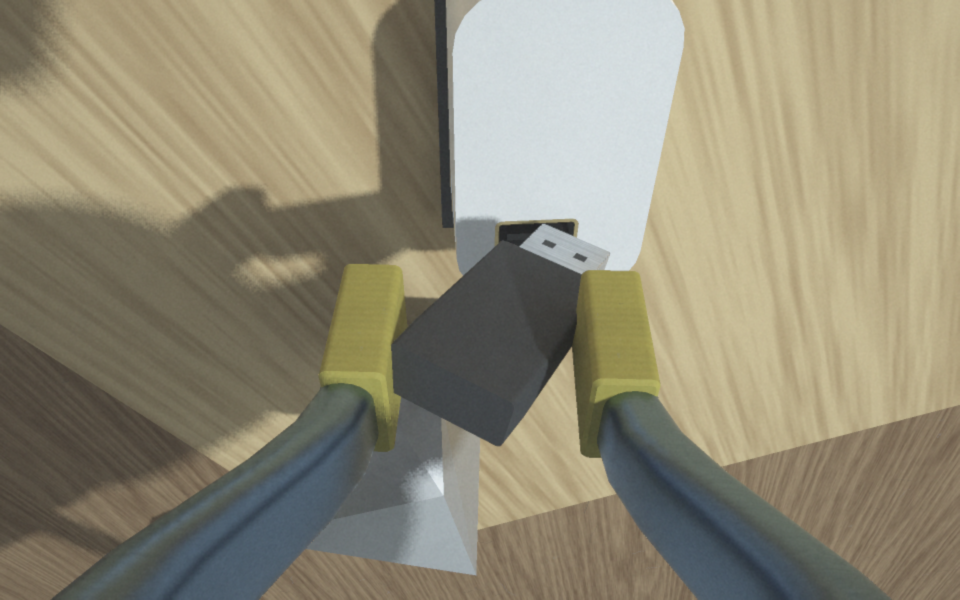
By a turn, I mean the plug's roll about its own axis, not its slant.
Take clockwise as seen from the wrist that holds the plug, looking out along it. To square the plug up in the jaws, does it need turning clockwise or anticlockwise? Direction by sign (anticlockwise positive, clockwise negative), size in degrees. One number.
13
